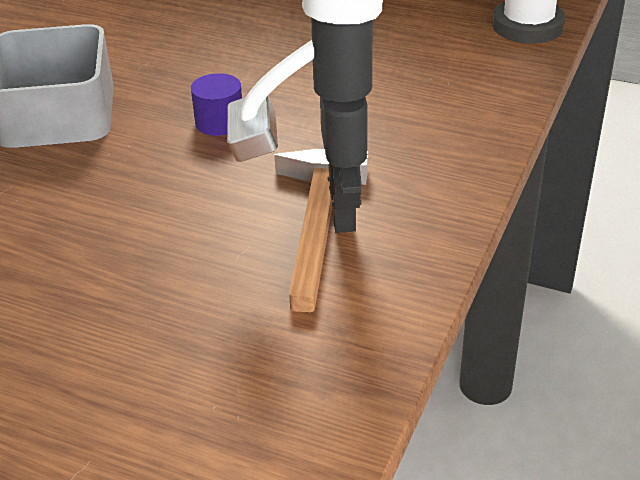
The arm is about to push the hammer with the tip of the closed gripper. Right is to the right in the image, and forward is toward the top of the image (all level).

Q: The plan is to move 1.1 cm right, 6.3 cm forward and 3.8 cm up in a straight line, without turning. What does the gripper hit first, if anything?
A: Nothing
